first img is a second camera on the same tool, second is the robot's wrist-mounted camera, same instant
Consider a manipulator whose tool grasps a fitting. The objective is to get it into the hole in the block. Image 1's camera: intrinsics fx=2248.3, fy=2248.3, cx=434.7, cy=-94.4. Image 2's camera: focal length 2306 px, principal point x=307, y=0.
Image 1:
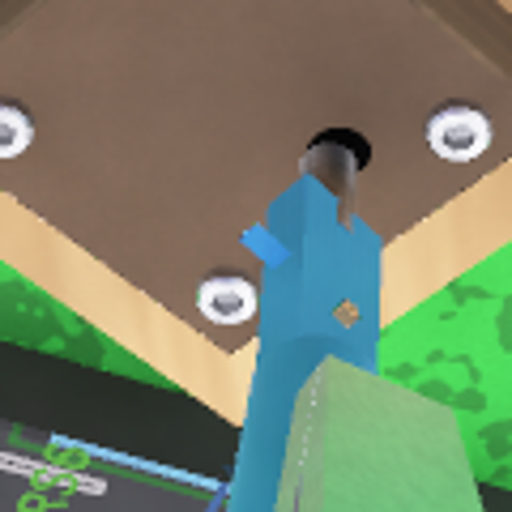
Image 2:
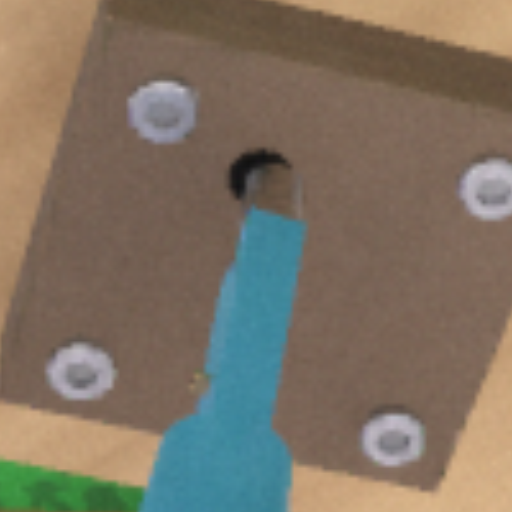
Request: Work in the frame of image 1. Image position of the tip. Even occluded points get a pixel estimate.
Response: x=328, y=165
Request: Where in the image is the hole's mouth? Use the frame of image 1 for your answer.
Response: x=339, y=151
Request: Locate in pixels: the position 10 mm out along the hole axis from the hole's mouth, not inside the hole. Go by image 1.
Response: x=336, y=243
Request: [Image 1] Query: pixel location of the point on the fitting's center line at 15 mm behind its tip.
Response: x=322, y=279
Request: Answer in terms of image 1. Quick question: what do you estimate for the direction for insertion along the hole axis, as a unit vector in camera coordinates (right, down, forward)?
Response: [-0.01, -0.56, 0.83]
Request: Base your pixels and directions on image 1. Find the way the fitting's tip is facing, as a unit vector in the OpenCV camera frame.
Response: [-0.01, -0.41, 0.91]
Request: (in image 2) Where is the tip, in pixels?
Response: x=275, y=186
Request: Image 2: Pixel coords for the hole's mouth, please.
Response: x=260, y=178
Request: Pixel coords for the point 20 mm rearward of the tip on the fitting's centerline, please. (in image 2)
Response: x=240, y=378
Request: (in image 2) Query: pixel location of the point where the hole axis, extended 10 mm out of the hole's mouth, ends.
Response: x=264, y=258
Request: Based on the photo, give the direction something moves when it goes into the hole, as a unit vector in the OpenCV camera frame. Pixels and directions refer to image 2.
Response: [-0.04, -0.48, 0.88]
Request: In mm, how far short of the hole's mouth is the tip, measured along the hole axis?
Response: 0.7 mm
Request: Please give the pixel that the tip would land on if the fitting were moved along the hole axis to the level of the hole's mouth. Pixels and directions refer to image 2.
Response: x=275, y=181
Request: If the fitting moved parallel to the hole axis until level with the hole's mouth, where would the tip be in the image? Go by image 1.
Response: x=329, y=159
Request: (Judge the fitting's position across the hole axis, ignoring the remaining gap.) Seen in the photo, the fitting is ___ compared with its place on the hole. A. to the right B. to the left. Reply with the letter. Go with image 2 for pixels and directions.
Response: A
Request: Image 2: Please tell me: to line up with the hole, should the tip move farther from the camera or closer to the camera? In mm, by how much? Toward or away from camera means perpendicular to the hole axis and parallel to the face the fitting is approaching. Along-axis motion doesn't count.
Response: 0.3 mm closer
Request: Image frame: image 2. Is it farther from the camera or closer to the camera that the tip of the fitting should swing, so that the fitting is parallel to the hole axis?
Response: Farther
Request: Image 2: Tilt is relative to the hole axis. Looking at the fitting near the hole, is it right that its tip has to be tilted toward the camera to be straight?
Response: No
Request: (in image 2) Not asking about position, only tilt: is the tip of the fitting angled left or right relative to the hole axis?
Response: Right
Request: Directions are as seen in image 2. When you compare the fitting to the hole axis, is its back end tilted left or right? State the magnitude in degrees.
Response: 9 deg left
